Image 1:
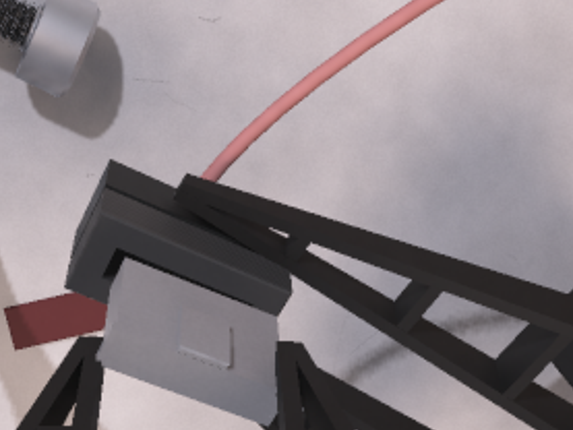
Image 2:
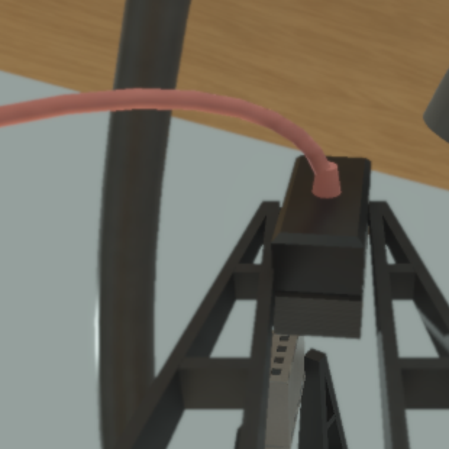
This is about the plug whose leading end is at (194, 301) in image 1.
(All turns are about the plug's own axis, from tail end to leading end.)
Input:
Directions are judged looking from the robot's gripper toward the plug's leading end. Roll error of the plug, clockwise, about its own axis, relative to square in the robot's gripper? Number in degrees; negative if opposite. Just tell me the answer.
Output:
22.9
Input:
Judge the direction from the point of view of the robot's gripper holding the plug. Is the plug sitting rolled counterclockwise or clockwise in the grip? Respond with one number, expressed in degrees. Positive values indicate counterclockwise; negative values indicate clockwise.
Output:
-22.9
